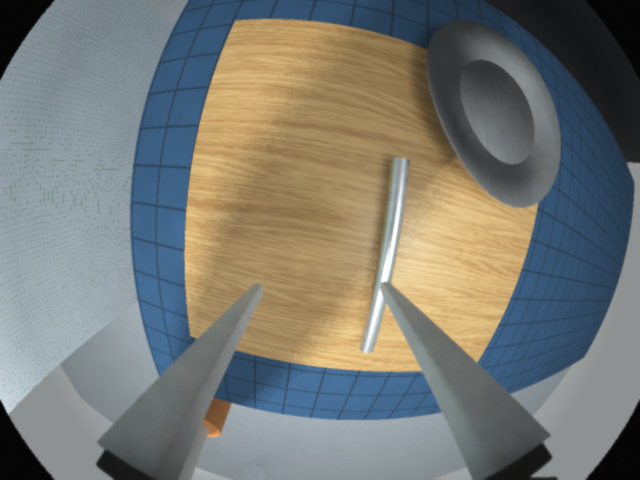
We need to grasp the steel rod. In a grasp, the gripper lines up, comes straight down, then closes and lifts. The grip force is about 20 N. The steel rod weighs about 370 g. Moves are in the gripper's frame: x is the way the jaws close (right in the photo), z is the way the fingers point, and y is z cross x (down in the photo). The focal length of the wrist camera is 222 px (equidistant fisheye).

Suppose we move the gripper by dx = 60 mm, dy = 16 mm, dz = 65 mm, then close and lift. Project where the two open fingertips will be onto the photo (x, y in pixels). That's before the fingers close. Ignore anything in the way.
[349, 272] and [421, 268]

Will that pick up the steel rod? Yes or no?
No

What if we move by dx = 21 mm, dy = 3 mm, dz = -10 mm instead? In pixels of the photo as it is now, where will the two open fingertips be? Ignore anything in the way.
[297, 301] and [419, 295]

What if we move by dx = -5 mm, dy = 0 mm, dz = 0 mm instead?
[254, 288] and [371, 287]
